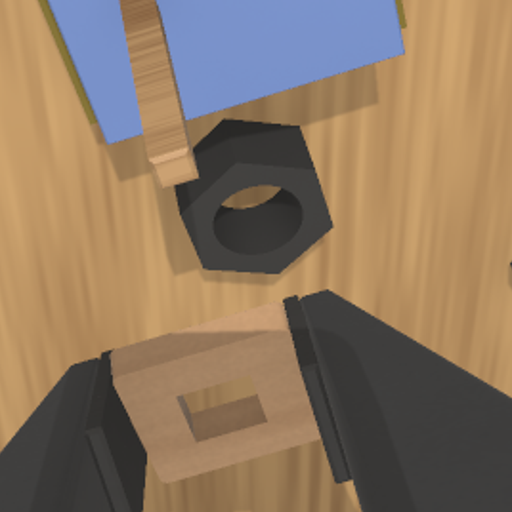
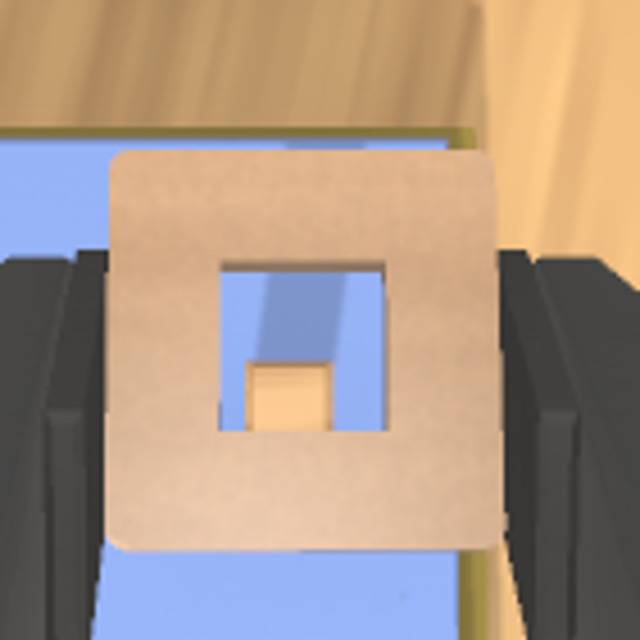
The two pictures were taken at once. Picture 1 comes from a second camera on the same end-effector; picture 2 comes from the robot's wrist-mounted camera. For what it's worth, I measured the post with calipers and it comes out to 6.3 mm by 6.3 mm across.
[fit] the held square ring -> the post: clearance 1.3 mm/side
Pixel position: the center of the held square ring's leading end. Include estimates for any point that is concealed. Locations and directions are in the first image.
(216, 380)
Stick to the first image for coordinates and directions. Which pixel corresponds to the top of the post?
(174, 171)
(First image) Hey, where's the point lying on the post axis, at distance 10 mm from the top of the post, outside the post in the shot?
(183, 214)
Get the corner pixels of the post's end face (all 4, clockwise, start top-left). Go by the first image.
(154, 164), (185, 154), (194, 178), (163, 188)
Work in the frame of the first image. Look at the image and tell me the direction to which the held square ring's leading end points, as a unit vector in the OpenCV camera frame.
[-0.14, -0.60, 0.79]
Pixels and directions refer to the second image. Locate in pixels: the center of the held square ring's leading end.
(301, 353)
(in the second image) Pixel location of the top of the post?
(289, 403)
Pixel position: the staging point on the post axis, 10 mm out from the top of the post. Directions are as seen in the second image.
(292, 388)
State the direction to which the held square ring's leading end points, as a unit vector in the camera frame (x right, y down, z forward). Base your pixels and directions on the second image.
[0.00, 0.29, 0.96]
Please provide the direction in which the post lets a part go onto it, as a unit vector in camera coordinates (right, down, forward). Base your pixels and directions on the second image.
[0.00, 0.30, 0.95]
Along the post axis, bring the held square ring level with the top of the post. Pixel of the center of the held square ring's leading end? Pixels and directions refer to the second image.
(290, 424)
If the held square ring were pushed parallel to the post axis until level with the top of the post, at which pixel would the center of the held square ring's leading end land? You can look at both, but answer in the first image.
(171, 164)
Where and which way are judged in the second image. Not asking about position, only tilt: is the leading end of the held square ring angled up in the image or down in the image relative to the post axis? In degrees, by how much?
up, 1°
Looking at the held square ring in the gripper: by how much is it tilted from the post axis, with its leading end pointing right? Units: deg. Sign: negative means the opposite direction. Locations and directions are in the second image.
0
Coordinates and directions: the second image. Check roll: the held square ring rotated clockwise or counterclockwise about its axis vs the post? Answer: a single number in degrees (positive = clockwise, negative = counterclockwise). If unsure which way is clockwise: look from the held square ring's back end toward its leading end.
0
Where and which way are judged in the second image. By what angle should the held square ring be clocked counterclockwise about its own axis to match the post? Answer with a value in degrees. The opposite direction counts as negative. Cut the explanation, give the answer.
0
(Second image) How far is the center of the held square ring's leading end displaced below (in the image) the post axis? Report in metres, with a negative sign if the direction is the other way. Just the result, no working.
+0.0014
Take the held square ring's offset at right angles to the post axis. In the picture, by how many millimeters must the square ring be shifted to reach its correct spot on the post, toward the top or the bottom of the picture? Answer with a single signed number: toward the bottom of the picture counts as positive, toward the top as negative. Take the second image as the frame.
-1.4 mm
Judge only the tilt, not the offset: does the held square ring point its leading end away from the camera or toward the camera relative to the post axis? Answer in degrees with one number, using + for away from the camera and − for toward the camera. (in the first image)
+1
